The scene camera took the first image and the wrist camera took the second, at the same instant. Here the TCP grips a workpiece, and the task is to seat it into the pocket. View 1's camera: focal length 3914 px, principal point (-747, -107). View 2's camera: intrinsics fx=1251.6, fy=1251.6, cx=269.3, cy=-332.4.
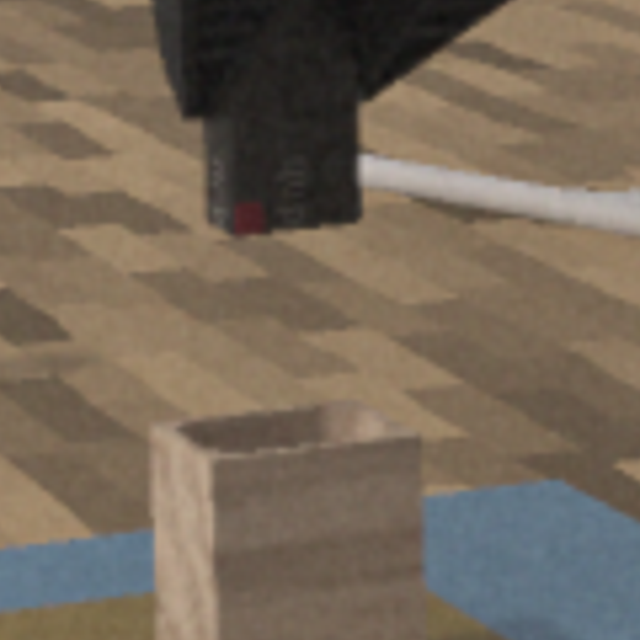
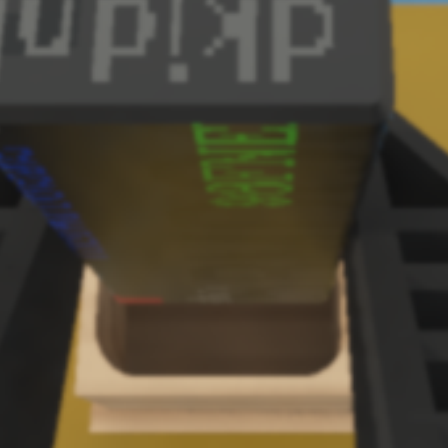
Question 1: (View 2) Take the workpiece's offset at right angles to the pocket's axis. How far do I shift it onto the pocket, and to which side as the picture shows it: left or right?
0.9 mm to the left

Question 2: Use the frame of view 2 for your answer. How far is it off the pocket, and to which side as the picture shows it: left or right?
0.9 mm to the right
